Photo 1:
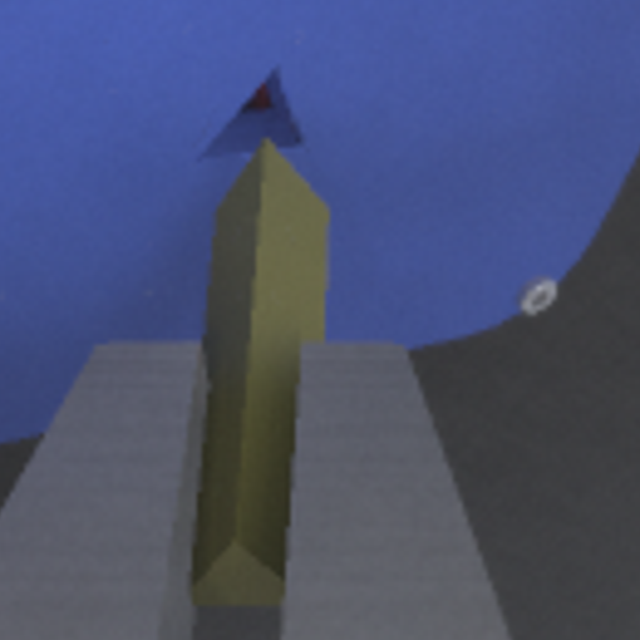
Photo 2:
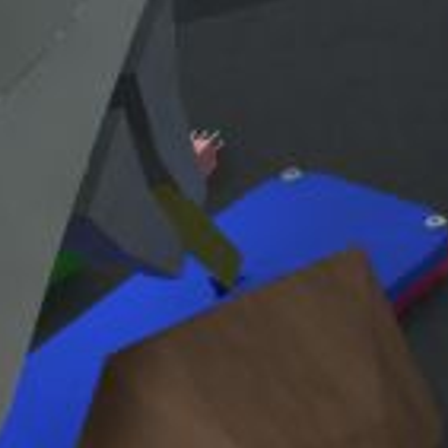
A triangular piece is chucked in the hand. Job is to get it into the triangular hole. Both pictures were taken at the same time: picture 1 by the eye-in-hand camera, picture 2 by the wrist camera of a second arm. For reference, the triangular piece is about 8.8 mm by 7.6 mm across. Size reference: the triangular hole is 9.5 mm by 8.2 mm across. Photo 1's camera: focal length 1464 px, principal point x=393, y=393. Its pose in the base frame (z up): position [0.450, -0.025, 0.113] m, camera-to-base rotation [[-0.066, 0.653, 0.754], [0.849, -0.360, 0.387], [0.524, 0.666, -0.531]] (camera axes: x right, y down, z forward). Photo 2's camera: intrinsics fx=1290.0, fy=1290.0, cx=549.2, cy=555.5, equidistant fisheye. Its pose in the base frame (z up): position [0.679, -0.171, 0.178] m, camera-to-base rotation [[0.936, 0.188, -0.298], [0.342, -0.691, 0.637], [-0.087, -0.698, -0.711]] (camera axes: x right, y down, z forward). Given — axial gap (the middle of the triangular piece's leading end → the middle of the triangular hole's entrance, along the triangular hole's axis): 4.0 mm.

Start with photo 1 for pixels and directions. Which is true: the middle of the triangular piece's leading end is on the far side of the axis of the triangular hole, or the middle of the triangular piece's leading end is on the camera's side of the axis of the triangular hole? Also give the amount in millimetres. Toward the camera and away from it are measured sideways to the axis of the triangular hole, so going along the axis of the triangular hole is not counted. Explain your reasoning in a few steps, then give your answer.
Photo 1: leading end at x=270, y=185, triangular hole at x=260, y=127
Photo 2: leading end at x=228, y=273, triangular hole at x=225, y=283
Let g be the gap along the axis, d the offset away from photo 1's camera, and s the offset to the right in photo 1
s ≈ -2.0 mm
In photo 1 it looks 4.0 mm out along the axis: 0.77 g + 0.64 d + 0.01 s = 4.0
In photo 2 it looks 1.1 mm across the axis (right is positive): 0.98 d + 0.19 s = 1.1
Solving: g = 4.0 mm, d = 1.5 mm
Answer: 1.5 mm to the far side
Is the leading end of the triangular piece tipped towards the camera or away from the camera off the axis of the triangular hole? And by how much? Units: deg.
15° away
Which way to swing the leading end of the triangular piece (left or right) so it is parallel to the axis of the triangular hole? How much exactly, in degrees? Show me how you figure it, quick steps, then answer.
Leading end at x=270, y=185
30 mm back along its center line: x=246, y=518
If it were straight, that would be at x=477, y=479
The difference has a component of 206.1 px left
At about 15.26 px/mm, that's 206.1 / 15.26 = 13.5 mm
Its rear end leans asin(13.5 / 30) = 27° that way, so its leading end points right
Answer: 27° left
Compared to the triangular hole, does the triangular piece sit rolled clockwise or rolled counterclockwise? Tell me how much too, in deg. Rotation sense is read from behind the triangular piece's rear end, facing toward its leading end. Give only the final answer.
19° counterclockwise
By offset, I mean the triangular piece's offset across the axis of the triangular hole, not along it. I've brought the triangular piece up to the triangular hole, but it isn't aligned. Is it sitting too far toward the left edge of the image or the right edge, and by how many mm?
The left edge, 2.0 mm
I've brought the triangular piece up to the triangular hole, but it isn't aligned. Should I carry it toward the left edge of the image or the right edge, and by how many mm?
The right edge, 2.0 mm
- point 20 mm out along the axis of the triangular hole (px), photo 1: x=390, y=307
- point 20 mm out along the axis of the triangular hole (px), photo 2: x=208, y=206
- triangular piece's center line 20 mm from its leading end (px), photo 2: x=188, y=232
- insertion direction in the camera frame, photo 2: [0.02, 0.67, 0.74]
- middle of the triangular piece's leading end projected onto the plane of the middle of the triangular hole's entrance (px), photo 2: x=231, y=288
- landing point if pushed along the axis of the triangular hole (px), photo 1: x=246, y=152
